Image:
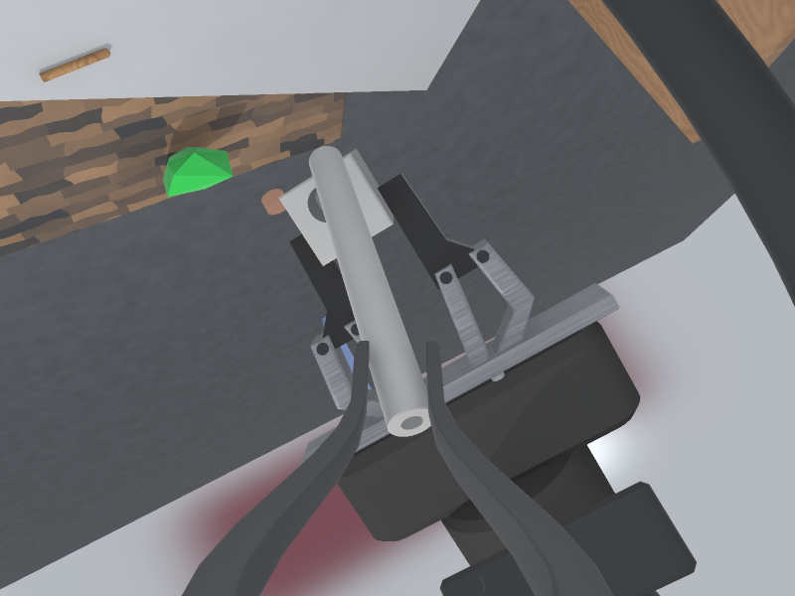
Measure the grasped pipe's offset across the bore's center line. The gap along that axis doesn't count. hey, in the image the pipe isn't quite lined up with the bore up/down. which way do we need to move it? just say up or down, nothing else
down
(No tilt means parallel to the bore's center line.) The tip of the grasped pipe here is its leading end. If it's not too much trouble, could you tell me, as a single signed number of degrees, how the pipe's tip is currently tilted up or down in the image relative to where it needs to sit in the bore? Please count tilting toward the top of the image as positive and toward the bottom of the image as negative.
+29°
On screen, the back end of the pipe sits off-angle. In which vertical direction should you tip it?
Up
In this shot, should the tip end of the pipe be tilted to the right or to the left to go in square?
It should be tilted to the right.
